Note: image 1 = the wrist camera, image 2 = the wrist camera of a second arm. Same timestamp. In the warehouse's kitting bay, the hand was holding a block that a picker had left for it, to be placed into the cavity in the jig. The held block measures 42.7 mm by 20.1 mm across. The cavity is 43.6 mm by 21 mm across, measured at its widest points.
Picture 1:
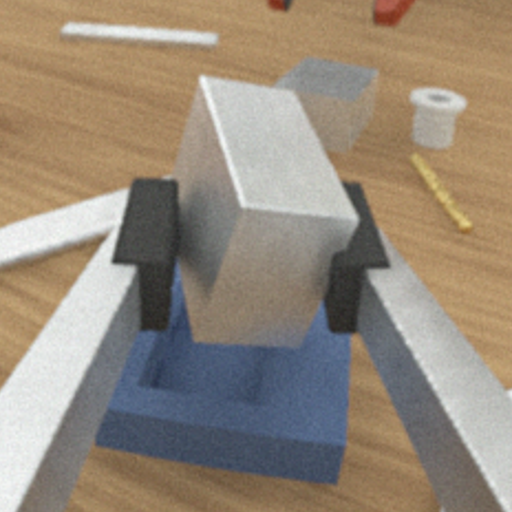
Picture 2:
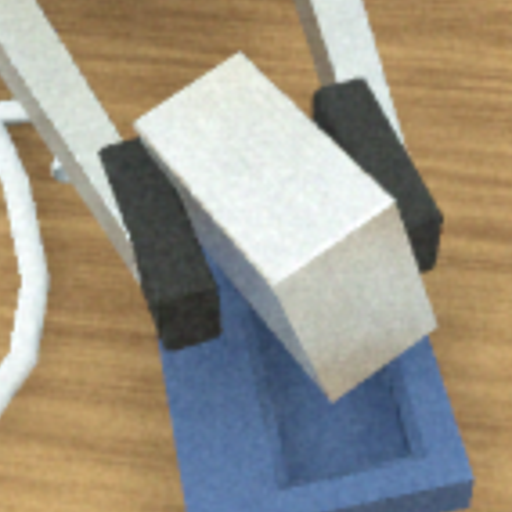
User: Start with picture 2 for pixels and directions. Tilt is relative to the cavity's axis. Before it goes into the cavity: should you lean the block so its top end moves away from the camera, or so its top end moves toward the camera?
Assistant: toward
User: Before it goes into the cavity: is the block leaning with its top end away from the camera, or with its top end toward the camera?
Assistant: away
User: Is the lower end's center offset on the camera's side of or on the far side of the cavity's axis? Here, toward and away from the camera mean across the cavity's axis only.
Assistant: Far side
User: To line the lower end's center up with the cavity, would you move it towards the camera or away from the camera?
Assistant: Towards
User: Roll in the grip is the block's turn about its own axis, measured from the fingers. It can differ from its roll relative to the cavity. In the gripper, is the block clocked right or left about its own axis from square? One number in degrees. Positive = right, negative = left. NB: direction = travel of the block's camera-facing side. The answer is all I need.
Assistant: +11
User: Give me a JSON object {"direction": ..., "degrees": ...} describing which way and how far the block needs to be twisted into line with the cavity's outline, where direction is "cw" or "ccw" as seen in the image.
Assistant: {"direction": "cw", "degrees": 21}
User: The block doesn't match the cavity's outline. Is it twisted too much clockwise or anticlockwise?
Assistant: anticlockwise
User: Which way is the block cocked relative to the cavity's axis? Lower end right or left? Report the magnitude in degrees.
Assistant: 13° right
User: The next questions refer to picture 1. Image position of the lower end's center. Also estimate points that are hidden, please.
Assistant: (226, 268)
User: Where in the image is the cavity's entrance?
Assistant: (222, 324)
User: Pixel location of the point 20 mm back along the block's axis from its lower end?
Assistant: (255, 188)
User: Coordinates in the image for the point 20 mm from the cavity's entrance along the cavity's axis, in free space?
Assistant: (228, 244)
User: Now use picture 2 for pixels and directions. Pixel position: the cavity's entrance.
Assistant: (322, 354)
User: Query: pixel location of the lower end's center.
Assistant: (313, 285)
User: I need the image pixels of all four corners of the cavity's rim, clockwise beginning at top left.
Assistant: (241, 267), (353, 245), (413, 450), (288, 477)
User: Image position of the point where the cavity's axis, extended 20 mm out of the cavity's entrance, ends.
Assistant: (317, 286)
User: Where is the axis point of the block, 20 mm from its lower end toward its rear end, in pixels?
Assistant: (276, 206)
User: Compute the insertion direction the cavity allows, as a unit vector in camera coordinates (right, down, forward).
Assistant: [0.03, 0.55, 0.84]
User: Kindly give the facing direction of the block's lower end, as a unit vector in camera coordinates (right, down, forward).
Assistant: [0.25, 0.55, 0.80]
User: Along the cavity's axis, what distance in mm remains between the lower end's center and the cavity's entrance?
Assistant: 16.2 mm
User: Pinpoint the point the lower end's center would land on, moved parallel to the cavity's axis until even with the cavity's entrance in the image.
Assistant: (317, 339)
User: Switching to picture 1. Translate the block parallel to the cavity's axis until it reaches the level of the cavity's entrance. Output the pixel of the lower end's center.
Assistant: (221, 333)
